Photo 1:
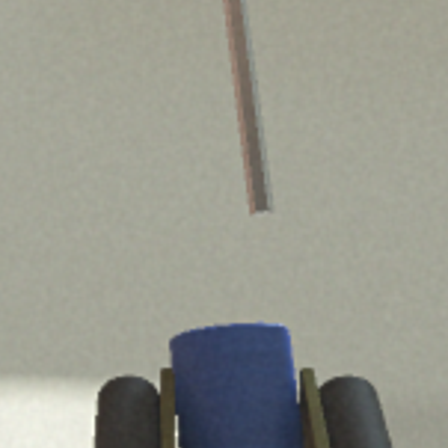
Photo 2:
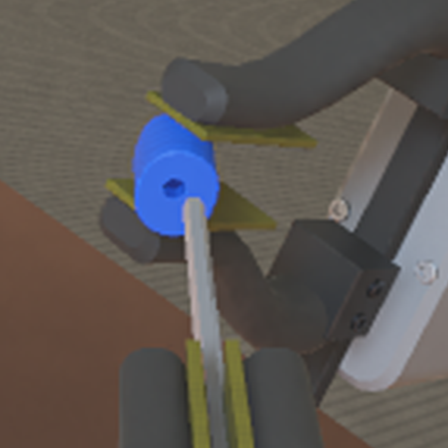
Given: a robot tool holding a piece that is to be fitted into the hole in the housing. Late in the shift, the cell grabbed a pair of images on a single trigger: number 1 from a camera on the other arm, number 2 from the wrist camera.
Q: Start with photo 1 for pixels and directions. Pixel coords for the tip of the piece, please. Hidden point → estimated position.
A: (262, 214)
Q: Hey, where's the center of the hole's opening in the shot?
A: (234, 335)
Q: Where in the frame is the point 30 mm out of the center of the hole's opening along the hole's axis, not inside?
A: (209, 114)
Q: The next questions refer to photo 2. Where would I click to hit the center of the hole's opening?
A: (174, 189)
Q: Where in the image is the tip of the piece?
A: (193, 205)
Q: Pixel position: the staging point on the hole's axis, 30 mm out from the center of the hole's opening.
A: (181, 286)
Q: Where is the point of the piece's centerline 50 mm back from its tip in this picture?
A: (214, 408)
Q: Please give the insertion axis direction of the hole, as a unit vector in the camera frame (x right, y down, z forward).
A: [0.01, -0.29, 0.96]
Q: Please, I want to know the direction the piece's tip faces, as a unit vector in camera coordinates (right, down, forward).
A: [0.01, -0.29, 0.96]
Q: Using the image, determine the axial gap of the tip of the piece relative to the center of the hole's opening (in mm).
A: 15 mm
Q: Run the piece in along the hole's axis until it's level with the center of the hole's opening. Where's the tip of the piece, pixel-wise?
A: (189, 161)
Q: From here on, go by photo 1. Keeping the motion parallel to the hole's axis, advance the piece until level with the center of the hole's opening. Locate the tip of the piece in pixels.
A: (277, 331)
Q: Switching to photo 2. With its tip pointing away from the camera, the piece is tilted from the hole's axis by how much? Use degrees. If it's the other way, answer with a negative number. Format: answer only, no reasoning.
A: 0
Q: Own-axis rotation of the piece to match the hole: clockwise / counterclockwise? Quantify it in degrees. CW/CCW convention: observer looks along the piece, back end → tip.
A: Unclear from this view: probably between 31° clockwise and 5° counterclockwise. I'd look again from closer, or from another side.
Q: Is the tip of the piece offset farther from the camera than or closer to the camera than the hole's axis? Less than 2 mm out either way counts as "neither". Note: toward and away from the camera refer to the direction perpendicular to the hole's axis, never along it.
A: closer
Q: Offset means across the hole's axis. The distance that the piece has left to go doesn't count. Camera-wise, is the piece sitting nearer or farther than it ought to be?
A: nearer
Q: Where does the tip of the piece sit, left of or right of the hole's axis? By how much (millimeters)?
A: right, 3 mm
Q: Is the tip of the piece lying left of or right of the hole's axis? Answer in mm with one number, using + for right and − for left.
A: +3
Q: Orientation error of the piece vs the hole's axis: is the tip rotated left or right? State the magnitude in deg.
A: 0°
